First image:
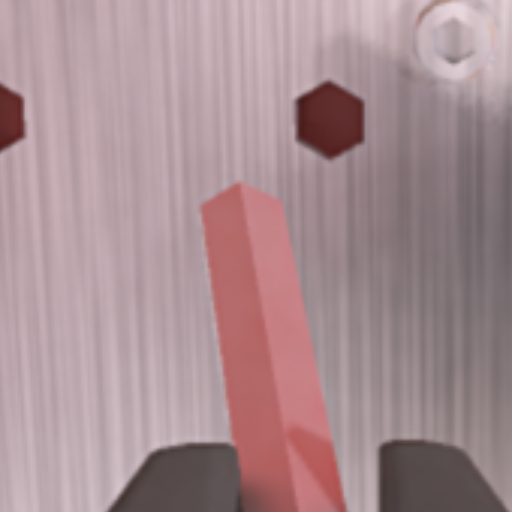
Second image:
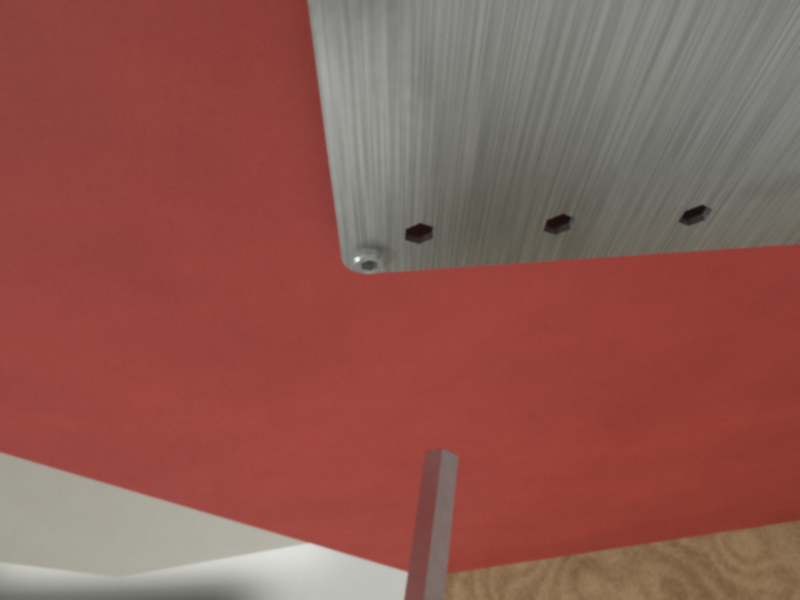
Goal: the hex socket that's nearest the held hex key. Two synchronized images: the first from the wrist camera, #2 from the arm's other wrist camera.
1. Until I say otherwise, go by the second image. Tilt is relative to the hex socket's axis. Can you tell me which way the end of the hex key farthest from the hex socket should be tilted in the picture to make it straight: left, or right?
Right
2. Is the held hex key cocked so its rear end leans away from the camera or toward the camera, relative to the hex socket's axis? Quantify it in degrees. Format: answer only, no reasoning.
Toward, 14 deg
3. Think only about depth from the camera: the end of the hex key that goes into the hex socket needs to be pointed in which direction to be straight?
Toward the camera
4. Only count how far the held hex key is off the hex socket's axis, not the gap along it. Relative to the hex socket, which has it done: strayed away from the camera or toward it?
away
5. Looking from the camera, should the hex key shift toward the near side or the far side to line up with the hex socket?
Near side
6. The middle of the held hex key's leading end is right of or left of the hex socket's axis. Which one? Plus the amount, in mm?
Left, 1 mm
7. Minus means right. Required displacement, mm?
-1 mm
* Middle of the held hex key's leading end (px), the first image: [241, 222]
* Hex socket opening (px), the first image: [329, 120]
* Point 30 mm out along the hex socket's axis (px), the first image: [261, 194]
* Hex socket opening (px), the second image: [419, 233]
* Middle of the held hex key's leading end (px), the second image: [441, 456]
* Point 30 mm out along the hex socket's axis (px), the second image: [438, 373]
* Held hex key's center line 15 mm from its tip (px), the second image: [429, 554]
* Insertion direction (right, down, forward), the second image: [-0.09, -0.84, 0.54]
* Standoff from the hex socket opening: 44 mm
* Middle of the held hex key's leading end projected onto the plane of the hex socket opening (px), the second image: [413, 237]
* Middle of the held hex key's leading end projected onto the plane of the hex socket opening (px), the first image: [344, 108]
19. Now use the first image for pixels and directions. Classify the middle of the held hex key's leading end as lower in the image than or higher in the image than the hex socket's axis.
Higher
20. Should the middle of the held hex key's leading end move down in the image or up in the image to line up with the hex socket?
Down
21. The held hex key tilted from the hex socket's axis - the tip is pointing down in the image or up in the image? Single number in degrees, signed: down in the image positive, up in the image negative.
-12
